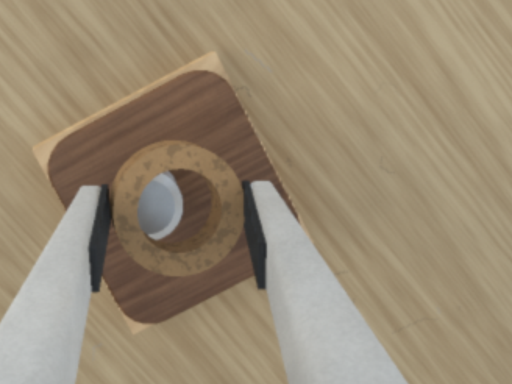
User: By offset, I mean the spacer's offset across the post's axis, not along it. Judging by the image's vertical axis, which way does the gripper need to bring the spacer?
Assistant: Down

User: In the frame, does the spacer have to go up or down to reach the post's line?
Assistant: It has to go down in the frame.

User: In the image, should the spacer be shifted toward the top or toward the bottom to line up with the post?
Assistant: Toward the bottom

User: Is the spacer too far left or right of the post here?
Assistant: right

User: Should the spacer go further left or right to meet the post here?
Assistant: left

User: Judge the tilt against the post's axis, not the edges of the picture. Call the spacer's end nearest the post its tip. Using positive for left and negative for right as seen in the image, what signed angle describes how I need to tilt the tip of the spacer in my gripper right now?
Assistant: -7°

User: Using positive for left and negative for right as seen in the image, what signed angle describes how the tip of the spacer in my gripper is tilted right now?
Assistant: 7°
